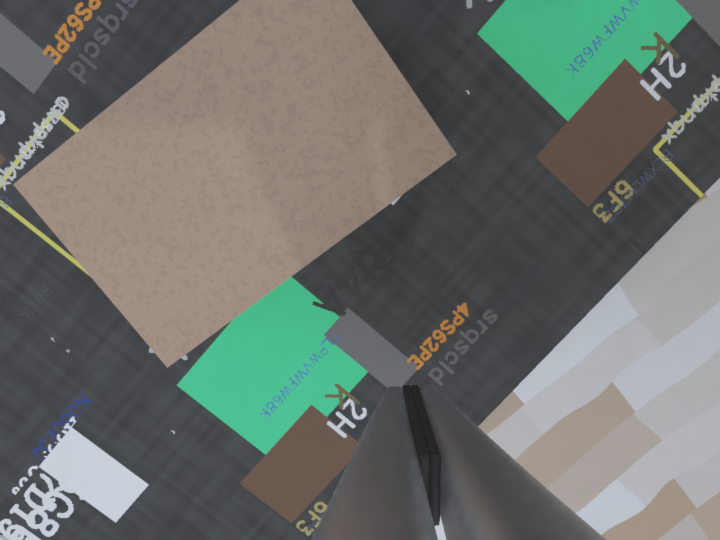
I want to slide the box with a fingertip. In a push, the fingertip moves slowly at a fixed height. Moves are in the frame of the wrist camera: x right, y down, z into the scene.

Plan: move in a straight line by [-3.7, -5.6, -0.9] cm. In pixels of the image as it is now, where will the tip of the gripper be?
[278, 218]

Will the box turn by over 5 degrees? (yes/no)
no

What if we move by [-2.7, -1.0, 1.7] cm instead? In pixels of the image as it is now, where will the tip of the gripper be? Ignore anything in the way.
[323, 364]

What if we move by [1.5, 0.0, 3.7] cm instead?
[440, 381]

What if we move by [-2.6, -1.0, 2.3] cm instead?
[327, 363]

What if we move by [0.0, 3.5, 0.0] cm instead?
[410, 530]
